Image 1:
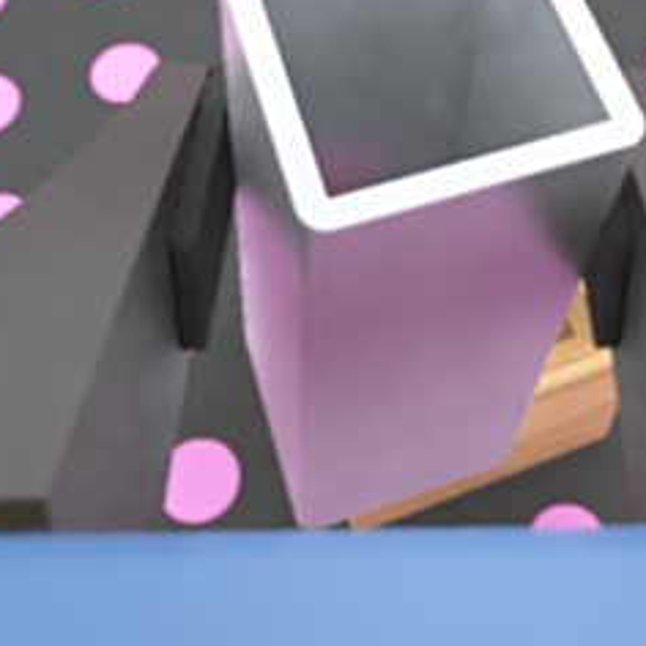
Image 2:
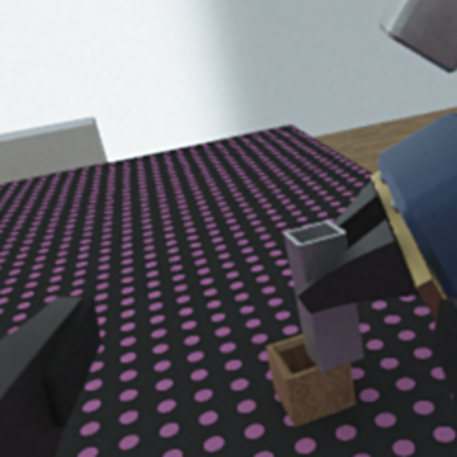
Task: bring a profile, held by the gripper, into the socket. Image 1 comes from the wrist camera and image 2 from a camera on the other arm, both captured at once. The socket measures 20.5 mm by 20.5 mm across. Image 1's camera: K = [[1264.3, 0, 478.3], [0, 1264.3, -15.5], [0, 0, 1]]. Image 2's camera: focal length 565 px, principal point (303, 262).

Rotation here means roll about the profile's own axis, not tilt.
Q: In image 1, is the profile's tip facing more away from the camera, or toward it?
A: Away
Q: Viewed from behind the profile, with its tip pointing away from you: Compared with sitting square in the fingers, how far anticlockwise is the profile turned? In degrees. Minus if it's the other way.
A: +19
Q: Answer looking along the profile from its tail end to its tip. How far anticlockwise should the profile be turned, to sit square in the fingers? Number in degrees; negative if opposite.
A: -19
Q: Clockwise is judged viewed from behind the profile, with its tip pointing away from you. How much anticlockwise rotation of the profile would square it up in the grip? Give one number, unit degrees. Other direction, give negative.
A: -19
